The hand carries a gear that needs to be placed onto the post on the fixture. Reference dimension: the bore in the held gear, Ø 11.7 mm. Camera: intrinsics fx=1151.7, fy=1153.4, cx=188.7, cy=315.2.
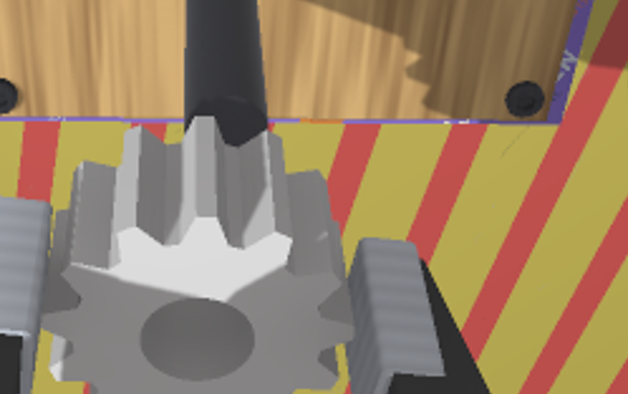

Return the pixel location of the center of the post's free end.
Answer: [226, 132]
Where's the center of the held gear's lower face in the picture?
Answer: [196, 236]
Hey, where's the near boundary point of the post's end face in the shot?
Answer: [226, 95]
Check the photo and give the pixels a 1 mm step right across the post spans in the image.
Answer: 7.9
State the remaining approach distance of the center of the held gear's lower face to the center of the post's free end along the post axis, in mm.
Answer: 21.8 mm
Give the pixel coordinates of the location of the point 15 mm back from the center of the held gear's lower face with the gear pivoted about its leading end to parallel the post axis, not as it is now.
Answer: [197, 328]
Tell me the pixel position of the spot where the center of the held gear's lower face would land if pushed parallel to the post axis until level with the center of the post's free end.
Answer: [195, 127]
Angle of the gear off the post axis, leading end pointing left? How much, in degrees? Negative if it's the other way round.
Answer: 0
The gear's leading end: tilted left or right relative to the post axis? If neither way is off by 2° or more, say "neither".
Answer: neither
